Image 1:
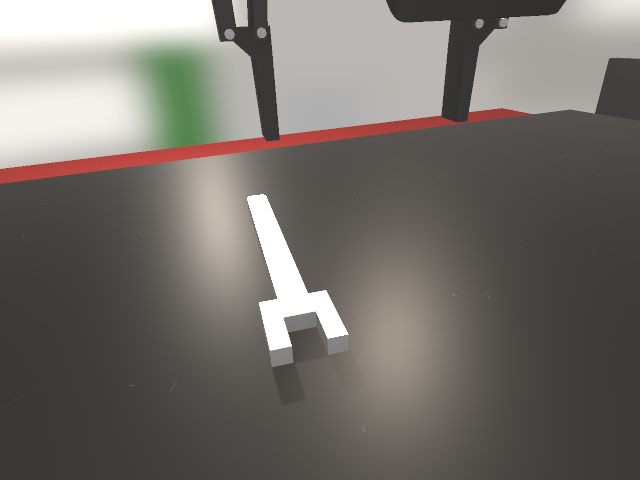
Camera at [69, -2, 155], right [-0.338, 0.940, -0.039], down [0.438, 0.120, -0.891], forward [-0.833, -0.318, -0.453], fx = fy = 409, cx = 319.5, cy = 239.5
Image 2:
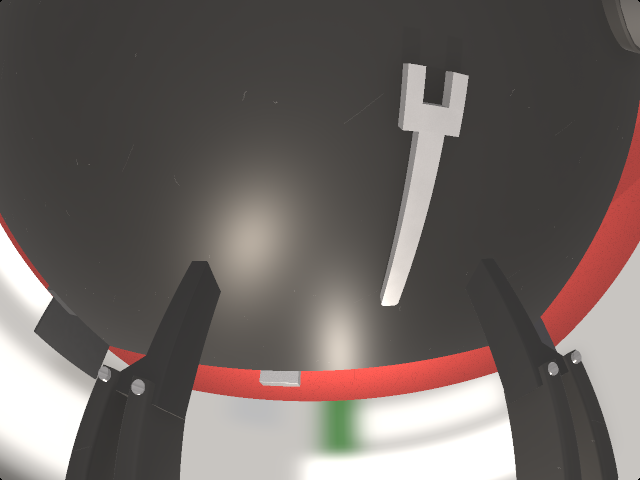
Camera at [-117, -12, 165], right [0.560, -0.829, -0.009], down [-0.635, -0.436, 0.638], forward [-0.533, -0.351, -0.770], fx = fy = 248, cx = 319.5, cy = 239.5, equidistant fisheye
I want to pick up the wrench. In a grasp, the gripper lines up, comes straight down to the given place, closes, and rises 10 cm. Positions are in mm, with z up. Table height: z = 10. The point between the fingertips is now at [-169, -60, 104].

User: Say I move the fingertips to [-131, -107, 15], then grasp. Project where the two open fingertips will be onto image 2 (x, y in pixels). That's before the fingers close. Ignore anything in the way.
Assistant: [348, 170] and [485, 179]

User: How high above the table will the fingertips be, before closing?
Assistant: 5 mm

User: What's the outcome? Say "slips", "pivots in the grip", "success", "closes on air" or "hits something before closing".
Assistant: success
